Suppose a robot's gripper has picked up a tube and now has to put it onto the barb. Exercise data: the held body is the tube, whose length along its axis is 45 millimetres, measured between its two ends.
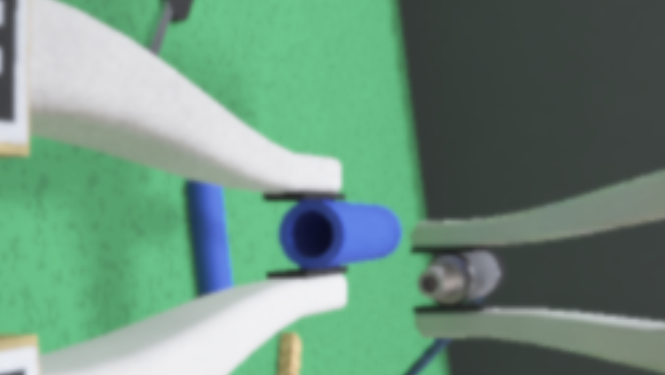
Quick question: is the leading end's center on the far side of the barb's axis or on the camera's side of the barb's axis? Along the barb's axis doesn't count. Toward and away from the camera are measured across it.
far side
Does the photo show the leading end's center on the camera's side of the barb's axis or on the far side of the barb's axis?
far side
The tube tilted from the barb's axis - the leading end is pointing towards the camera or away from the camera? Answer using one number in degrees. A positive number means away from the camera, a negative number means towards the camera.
5
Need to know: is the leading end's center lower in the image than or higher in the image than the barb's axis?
higher
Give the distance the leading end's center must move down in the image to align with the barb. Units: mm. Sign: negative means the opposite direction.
11.9
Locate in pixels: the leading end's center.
(375, 232)
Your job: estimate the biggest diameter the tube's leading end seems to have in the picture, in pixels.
54 px
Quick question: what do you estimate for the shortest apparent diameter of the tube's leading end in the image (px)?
52 px
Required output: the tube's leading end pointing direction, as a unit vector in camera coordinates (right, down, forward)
[0.06, 0.04, 1.00]
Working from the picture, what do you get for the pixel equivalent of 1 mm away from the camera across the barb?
4.7
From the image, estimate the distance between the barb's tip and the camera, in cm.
21.1 cm
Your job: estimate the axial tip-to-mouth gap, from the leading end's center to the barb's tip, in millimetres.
9.0 mm
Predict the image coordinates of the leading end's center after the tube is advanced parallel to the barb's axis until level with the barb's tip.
(388, 231)
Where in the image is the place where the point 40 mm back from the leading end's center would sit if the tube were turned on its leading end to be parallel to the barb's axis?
(300, 235)
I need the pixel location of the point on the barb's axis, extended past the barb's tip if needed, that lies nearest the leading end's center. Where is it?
(418, 286)
